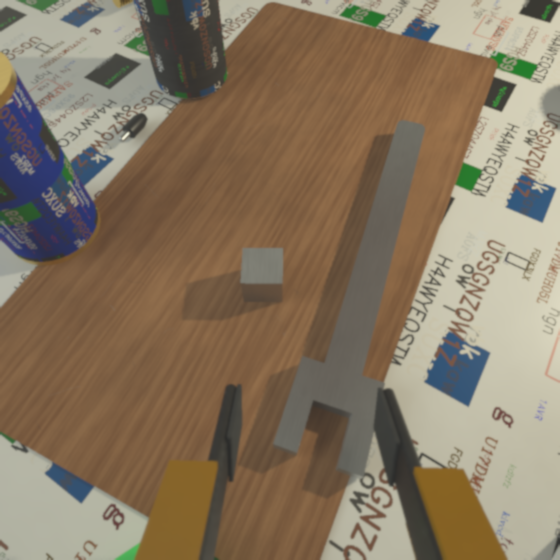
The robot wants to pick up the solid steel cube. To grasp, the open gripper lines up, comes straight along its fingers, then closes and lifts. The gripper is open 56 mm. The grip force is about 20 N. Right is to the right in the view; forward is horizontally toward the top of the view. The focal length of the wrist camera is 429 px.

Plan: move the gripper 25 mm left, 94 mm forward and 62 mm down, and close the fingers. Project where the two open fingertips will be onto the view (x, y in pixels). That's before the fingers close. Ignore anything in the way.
(217, 281) and (303, 282)

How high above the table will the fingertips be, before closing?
15 mm

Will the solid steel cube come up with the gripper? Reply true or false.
true
